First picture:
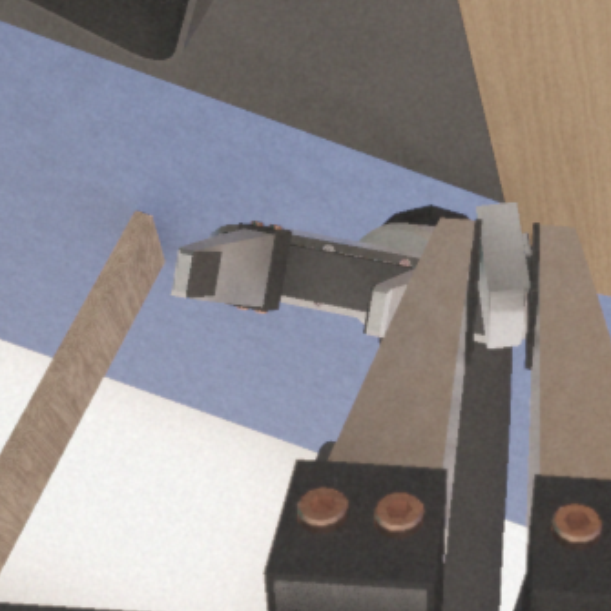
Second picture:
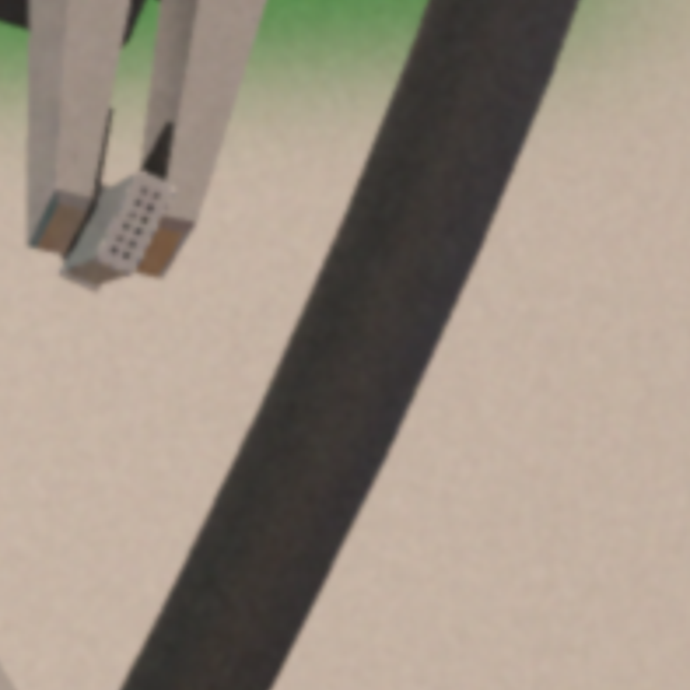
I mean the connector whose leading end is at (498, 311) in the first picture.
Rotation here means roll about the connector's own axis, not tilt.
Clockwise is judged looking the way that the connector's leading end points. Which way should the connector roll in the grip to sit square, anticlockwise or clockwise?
Clockwise
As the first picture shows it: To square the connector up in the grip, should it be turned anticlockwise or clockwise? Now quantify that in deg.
Clockwise, 11°
